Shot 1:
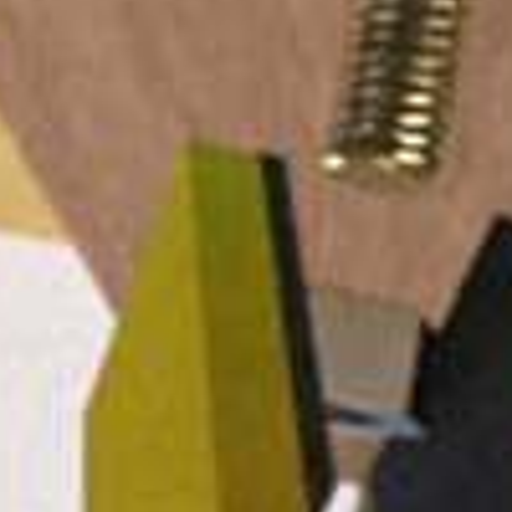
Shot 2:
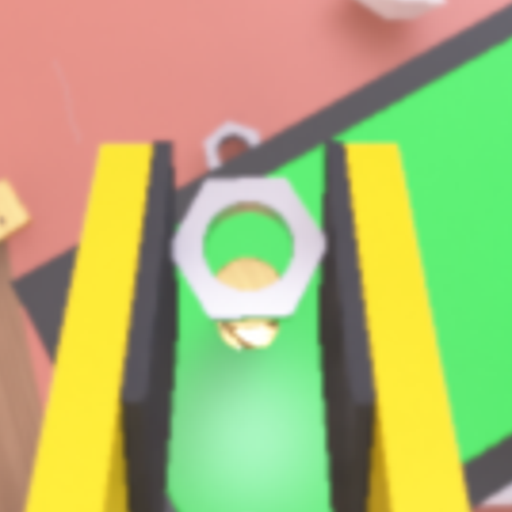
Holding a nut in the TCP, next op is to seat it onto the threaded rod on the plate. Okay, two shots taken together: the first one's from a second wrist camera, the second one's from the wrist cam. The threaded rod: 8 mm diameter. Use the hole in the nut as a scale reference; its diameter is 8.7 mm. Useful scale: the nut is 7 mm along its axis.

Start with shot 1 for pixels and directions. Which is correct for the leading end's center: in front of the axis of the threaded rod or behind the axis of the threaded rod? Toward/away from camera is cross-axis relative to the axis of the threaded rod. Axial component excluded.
Behind
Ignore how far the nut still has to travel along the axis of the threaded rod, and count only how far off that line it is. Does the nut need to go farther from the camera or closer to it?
Closer to the camera, by 2.6 mm.
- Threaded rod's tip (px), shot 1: (378, 179)
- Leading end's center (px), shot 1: (338, 311)
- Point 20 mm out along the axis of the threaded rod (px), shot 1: (321, 479)
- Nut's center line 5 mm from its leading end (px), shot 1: (325, 385)
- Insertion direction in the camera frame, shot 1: [0.20, -0.97, 0.13]
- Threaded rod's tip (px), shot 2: (247, 293)
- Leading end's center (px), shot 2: (249, 255)
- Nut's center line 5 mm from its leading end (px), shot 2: (248, 248)
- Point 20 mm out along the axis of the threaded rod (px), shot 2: (246, 267)
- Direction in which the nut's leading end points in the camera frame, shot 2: [0.02, 0.27, 0.96]
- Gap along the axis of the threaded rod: 8.6 mm
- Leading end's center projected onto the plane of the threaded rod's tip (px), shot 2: (249, 267)
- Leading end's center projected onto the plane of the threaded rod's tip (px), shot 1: (362, 187)
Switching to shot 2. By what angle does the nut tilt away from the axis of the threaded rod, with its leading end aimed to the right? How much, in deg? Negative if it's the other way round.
1
